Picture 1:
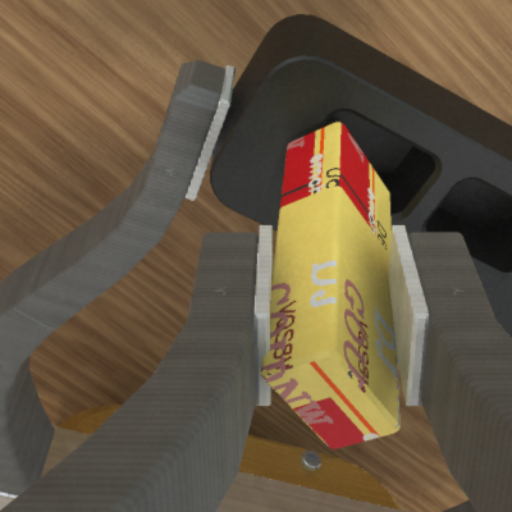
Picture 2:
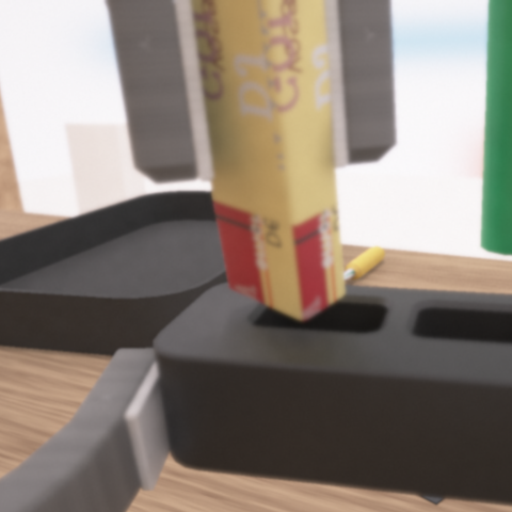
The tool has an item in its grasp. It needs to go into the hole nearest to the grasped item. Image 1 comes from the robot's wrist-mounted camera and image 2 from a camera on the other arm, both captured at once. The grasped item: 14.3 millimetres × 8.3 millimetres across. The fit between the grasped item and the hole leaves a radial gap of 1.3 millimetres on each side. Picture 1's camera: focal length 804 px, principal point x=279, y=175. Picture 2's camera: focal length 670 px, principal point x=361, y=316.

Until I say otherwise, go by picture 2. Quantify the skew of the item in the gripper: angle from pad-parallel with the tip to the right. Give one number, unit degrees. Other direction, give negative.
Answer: 4.1

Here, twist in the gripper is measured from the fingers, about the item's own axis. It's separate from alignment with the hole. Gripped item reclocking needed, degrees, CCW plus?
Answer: -31.3°

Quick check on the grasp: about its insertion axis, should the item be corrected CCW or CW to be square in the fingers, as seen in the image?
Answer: CW

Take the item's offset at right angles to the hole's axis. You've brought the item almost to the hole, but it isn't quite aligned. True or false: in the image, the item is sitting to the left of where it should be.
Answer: True

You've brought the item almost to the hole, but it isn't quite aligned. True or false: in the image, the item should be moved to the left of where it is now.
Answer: False

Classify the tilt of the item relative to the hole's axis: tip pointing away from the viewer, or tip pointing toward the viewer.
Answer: Away

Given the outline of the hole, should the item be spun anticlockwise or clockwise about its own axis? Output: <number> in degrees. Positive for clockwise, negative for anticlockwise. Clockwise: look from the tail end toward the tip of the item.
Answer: -28.5

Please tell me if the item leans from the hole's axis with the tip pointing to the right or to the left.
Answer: Right

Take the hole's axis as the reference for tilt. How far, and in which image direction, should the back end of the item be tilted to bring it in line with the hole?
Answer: 2.7° to the right
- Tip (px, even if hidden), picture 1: x=339, y=169
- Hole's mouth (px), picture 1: x=369, y=167
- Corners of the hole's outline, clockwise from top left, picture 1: x=338, y=108, x=443, y=164, x=397, y=222, x=295, y=170
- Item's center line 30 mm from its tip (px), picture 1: x=333, y=349
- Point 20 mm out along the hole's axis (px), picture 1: x=386, y=254
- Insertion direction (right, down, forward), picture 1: [-0.01, -0.51, 0.86]
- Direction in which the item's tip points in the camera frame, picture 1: [0.08, -0.63, 0.77]
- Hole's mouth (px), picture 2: x=321, y=310
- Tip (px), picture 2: x=286, y=292
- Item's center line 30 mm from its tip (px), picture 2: x=255, y=52
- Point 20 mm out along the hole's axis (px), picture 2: x=314, y=159
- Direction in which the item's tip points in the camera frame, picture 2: [0.05, 0.84, 0.55]
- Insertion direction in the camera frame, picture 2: [0.02, 0.92, 0.40]
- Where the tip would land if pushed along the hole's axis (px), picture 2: x=287, y=311
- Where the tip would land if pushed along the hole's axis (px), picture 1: x=337, y=158
